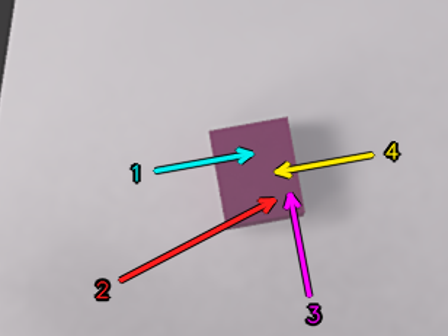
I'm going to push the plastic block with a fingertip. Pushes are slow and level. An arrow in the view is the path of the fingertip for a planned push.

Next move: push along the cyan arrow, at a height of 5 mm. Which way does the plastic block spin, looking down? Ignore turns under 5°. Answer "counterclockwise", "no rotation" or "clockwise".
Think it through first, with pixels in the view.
The push goes from (156, 170) to (250, 153).
In the view, it goes mostly right.
The center of mass is at (256, 174).
The push's line passes above the center of mass.
Pushing right, above the center of mass, turns it clockwise.
Answer: clockwise
